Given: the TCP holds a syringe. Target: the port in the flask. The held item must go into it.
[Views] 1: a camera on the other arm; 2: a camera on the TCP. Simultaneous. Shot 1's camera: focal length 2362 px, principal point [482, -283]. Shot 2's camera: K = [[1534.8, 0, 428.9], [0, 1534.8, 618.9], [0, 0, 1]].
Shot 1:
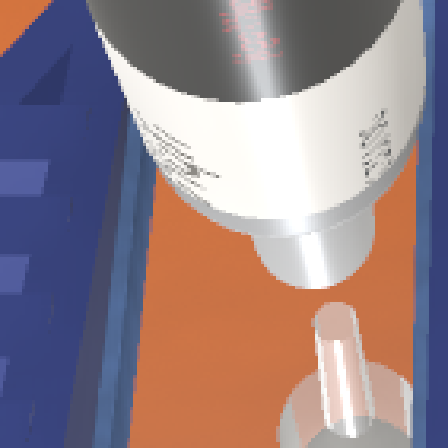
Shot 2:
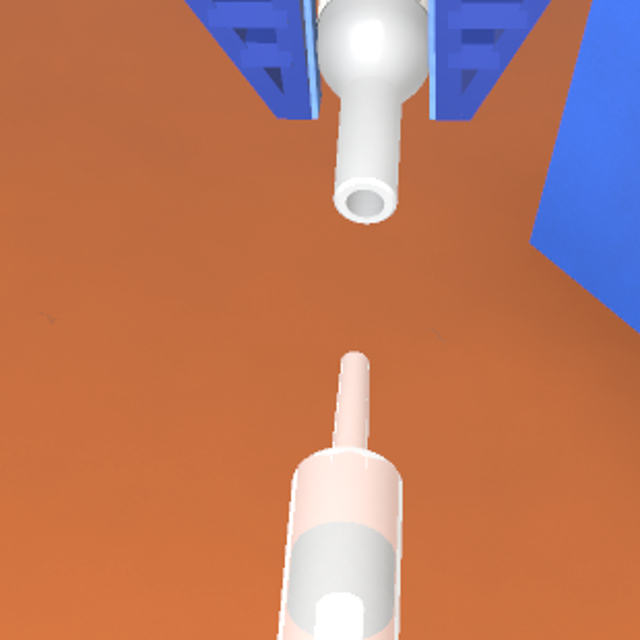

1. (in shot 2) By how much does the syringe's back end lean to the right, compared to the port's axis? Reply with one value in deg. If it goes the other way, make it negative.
0
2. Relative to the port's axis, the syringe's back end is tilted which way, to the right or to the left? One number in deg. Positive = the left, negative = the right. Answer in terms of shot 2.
0
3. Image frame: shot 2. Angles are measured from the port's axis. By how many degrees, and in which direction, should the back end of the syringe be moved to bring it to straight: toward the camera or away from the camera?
11°, away from the camera
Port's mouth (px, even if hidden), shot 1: [314, 230]
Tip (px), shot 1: [335, 321]
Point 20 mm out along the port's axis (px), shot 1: [334, 315]
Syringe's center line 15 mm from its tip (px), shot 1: [349, 414]
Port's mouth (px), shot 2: [365, 203]
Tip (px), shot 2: [355, 362]
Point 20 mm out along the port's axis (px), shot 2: [356, 349]
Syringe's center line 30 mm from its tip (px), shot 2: [341, 584]
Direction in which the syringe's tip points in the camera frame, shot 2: [0.01, -0.76, 0.65]
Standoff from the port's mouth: 22 mm
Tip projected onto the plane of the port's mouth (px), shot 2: [364, 203]
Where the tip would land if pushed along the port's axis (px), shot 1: [313, 230]
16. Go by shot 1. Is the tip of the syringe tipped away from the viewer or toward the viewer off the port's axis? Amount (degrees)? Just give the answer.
Away, 11°
